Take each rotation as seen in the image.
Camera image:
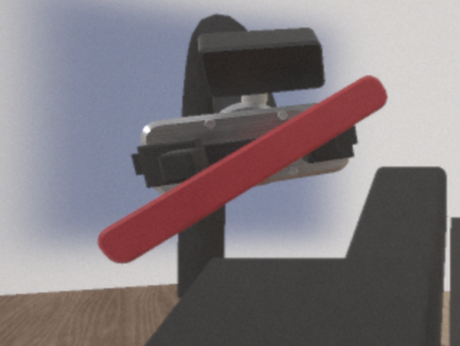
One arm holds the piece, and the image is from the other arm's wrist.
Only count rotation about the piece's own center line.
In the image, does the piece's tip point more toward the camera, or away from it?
Toward

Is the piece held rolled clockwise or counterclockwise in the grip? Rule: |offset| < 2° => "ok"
Counterclockwise

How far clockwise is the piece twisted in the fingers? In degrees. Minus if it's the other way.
-23
